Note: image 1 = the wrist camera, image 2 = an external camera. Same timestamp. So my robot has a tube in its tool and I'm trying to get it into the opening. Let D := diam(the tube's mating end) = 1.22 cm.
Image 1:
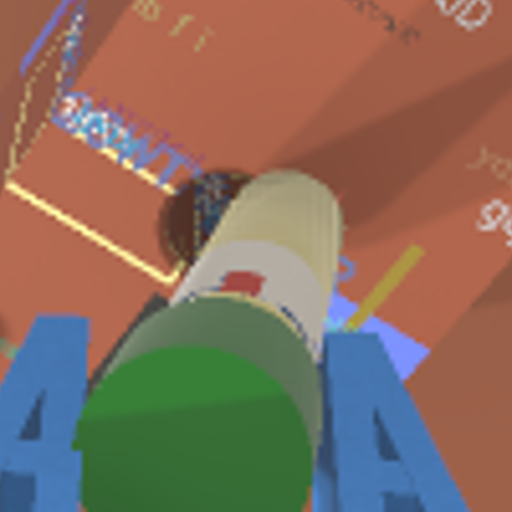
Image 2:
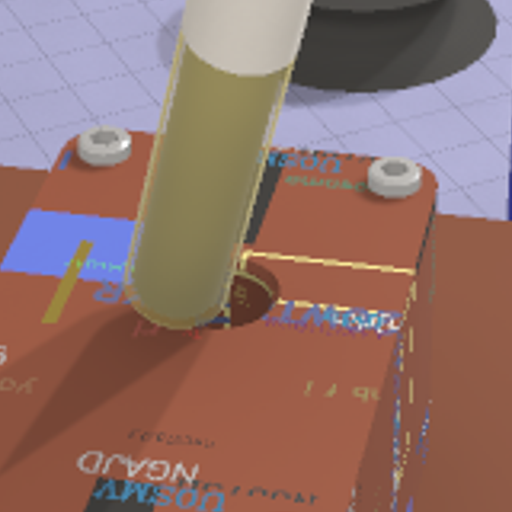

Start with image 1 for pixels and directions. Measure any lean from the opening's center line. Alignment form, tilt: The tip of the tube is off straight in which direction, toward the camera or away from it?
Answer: The tip is off straight by 17° away from the camera.

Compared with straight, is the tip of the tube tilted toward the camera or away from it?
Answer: The tip is tilted 17° away from the camera.

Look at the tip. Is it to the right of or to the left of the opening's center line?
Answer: Right

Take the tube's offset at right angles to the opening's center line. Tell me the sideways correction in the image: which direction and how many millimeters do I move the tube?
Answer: Left, 6 mm

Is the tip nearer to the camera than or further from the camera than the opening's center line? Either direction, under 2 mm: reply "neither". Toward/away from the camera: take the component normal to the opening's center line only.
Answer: neither

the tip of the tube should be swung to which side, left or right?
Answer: left

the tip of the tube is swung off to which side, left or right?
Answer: right
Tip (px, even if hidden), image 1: (285, 228)
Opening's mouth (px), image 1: (226, 230)
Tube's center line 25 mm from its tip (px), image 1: (266, 275)
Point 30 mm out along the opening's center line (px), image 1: (227, 378)
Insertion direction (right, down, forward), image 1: [0.05, -0.53, 0.85]
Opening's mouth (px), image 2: (217, 291)
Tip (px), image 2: (174, 291)
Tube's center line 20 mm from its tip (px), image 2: (204, 173)
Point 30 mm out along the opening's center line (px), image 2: (211, 70)
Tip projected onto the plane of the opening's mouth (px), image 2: (174, 311)
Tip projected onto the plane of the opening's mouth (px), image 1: (284, 216)
